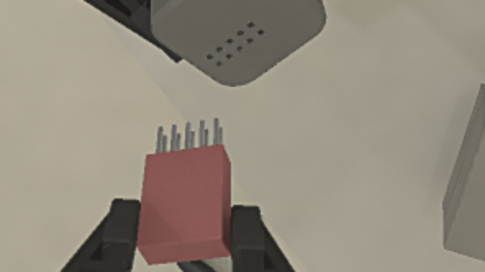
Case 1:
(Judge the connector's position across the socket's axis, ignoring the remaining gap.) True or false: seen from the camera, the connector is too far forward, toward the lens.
False

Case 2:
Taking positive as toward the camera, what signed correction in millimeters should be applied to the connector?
+12 mm

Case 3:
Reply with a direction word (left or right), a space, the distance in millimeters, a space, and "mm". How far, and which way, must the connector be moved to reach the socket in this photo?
right 13 mm

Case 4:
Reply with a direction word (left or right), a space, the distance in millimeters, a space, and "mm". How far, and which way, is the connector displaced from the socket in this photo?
left 13 mm

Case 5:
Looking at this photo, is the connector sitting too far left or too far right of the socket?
It's sitting too far left.

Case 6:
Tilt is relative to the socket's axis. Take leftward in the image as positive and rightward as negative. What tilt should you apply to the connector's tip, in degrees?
5.6°

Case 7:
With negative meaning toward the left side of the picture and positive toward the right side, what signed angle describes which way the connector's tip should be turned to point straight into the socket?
-5.6°

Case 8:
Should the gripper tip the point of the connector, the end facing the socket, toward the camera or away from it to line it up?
Away from it

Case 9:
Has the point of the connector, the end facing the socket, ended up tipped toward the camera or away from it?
Toward the camera

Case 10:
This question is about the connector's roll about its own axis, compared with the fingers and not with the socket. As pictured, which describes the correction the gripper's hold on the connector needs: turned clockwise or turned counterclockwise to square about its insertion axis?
It needs to be turned clockwise.

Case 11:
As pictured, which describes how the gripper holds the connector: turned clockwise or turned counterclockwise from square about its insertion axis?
It's held turned counterclockwise from square.

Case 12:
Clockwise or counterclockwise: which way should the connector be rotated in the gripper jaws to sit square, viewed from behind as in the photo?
Clockwise

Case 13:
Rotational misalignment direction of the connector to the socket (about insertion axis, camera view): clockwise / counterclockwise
clockwise
